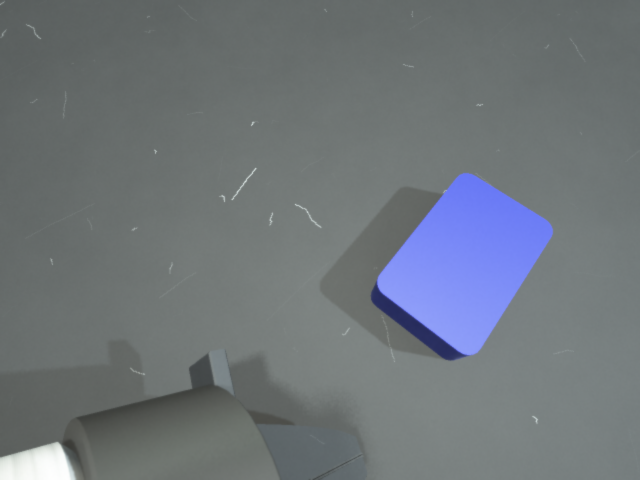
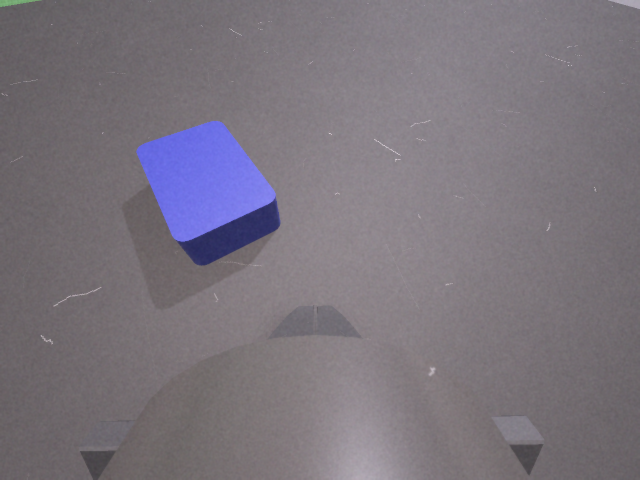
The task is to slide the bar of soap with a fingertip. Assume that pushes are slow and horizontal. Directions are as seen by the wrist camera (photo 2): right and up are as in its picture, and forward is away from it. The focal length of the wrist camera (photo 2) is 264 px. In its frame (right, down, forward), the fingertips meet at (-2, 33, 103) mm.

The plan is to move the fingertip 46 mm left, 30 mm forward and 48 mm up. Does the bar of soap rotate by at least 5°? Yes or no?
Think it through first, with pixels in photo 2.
The push goes from (315, 324) to (225, 209).
In photo 2, it goes mostly up.
The center of mass is at (209, 186). Projected to the push's height, it's at (207, 181).
The push's line passes through the center of mass.
Pushing up, through the center of mass, slides it with almost no turn.
Answer: No
